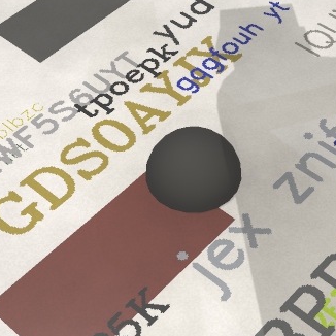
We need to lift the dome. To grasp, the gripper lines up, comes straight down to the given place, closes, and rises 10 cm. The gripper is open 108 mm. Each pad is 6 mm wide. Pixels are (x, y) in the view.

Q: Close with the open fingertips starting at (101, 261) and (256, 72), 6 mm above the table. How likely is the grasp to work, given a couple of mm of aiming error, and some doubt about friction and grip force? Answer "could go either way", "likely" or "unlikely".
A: could go either way
